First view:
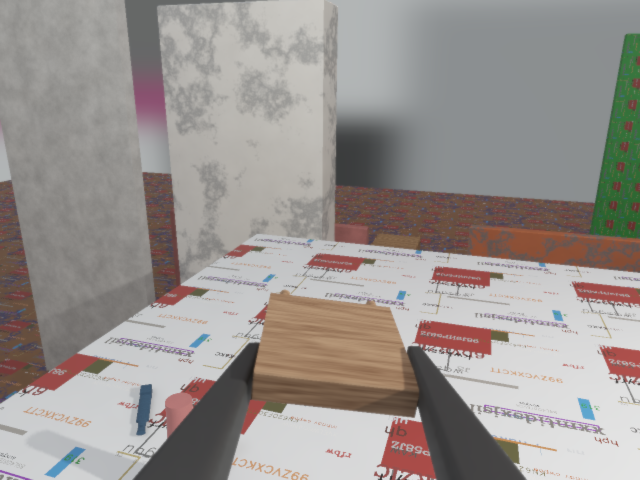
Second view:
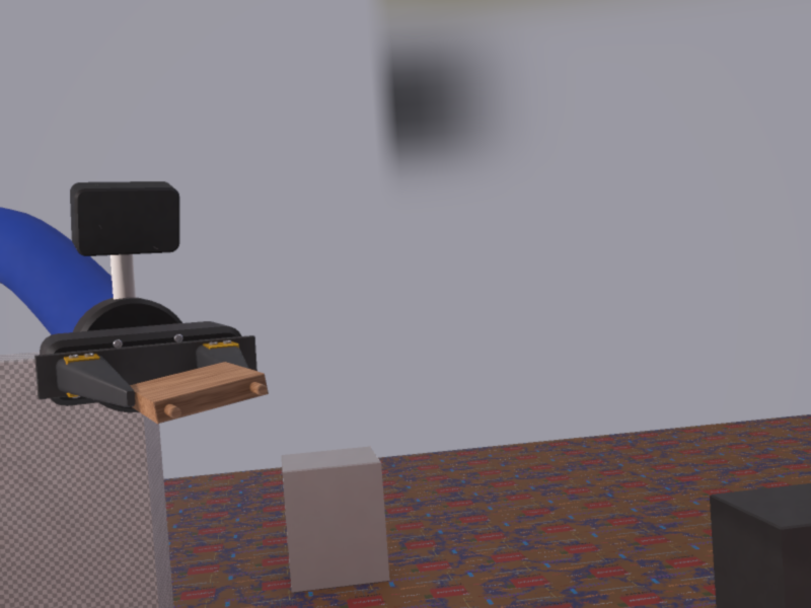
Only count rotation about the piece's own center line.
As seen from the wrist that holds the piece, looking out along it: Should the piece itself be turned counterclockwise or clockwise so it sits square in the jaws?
counterclockwise
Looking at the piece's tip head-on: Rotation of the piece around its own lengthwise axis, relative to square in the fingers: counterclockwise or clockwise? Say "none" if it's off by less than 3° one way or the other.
counterclockwise
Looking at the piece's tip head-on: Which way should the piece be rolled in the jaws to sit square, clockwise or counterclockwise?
clockwise
